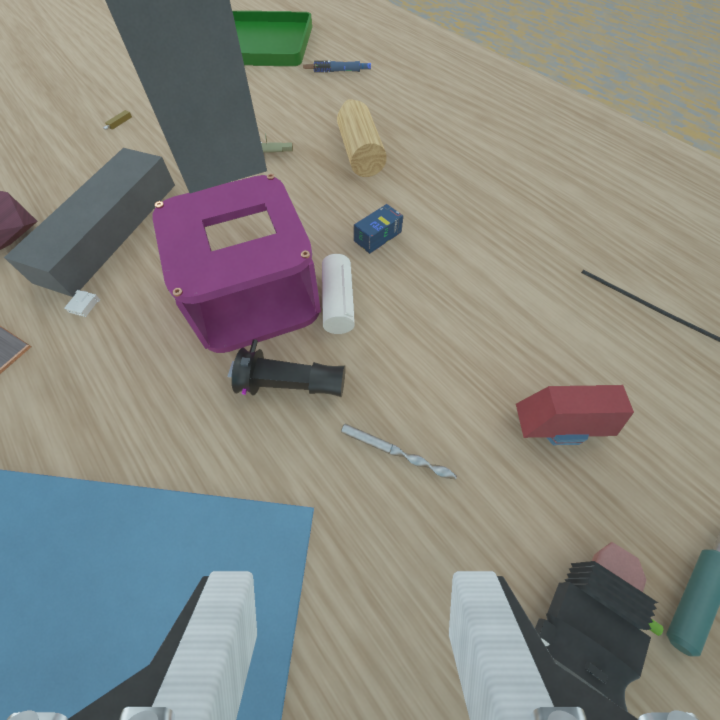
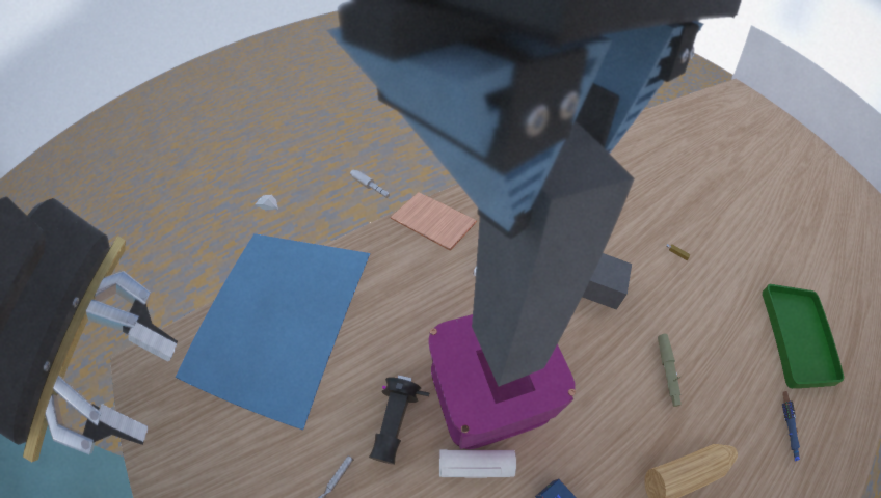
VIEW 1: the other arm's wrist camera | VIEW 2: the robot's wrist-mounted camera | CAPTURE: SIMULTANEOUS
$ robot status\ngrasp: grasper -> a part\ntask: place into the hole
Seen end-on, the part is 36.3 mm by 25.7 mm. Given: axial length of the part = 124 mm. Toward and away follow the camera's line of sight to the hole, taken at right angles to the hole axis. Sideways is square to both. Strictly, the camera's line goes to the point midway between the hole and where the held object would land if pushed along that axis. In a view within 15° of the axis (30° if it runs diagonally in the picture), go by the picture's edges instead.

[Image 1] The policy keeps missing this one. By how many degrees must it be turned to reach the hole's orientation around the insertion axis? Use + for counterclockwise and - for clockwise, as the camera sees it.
-3°
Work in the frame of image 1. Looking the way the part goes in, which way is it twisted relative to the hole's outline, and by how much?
Counterclockwise, 3°
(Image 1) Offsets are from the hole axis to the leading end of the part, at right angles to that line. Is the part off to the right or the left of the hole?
It's off to the right.
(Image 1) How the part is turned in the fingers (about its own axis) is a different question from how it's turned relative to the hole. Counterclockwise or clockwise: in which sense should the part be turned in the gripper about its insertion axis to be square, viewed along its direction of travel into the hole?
Counterclockwise
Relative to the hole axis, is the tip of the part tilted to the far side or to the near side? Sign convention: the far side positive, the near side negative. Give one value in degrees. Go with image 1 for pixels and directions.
1
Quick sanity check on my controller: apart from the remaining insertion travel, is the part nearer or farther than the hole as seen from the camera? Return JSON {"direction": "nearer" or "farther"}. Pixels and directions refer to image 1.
{"direction": "nearer"}
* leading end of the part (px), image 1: [221, 165]
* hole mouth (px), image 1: [238, 226]
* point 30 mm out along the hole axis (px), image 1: [223, 179]
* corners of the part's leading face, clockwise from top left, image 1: [177, 160], [250, 140], [267, 171], [189, 193]
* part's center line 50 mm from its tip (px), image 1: [181, 42]
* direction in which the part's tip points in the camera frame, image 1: [0.01, 0.49, 0.87]
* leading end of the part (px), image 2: [507, 347]
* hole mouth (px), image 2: [505, 370]
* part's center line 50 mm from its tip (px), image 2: [521, 296]
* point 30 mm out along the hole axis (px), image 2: [512, 350]
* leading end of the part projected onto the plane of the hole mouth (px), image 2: [497, 375]
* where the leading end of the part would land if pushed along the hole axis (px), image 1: [243, 232]
